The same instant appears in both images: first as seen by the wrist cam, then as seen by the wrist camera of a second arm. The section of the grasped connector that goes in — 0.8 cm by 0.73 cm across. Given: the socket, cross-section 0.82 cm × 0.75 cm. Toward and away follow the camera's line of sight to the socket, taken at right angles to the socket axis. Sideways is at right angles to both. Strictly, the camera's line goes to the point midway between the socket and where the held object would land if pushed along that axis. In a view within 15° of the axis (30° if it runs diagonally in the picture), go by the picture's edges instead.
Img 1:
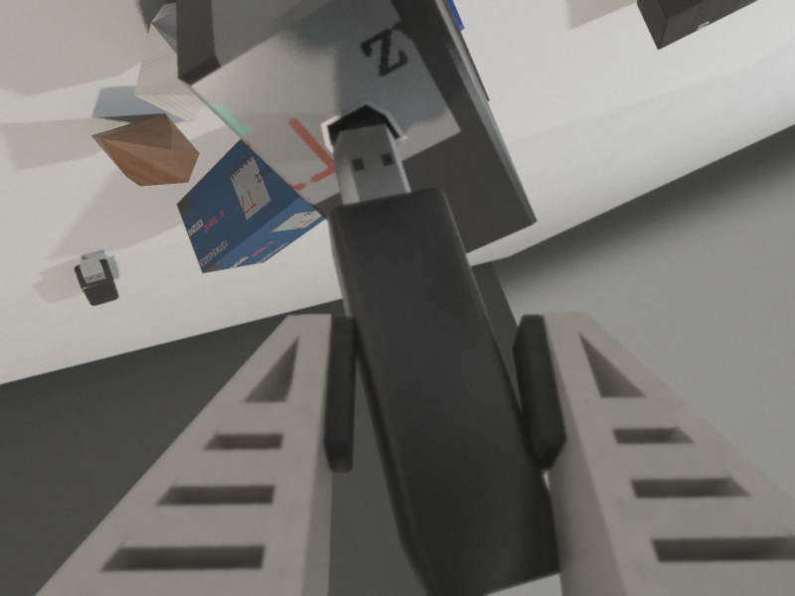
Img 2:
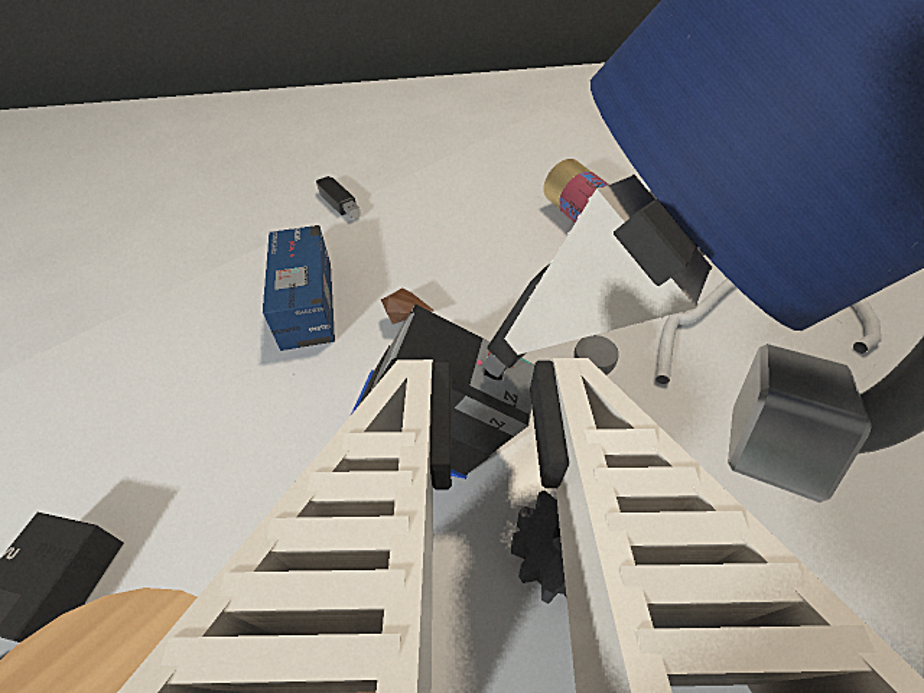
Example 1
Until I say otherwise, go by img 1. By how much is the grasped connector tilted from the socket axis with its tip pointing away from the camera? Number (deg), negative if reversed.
-5
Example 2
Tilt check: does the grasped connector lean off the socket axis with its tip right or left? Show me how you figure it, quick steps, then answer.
Tip at [363, 146]
50 mm back along its center line: [481, 555]
If it were straight, that would be at [462, 557]
The difference has a component of 19.2 px right
At about 11.14 px/mm, that's 19.2 / 11.14 = 1.7 mm
Its back end leans asin(1.7 / 50) = 2° that way, so its tip points left
Answer: left
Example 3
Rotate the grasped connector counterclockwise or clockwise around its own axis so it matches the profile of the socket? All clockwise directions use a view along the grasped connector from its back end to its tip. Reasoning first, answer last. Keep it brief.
Across its tip, its midline runs from [332, 151] to [393, 141]
Matched to the socket, that would run from [336, 160] to [390, 132]
So it's rolled about 26° clockwise
Answer: counterclockwise
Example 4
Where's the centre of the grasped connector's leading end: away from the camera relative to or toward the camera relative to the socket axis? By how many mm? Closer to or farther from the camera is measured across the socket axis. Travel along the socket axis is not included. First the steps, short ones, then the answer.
Img 1: tip at [363, 146], socket at [360, 133]
Img 2: tip at [494, 367], socket at [494, 370]
Let g be the gap along the axis, d the offset away from img 1's camera, and s the offset to the right in img 1
s ≈ -0.1 mm
In img 1 it looks 1.6 mm out along the axis: 0.69 g + 0.72 d = 1.6
In img 2 it looks -0.8 mm across the axis (right is positive): -1.0 d + 0.09 s = -0.8
Solving: g = 1.5 mm, d = 0.8 mm
Answer: away, 0.8 mm
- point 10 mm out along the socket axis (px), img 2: [507, 357]
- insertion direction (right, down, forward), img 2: [-0.42, 0.52, 0.75]
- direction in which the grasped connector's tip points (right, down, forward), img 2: [-0.33, 0.56, 0.76]
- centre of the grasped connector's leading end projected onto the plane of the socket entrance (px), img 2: [493, 369]
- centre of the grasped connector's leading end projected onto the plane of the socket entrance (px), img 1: [361, 138]
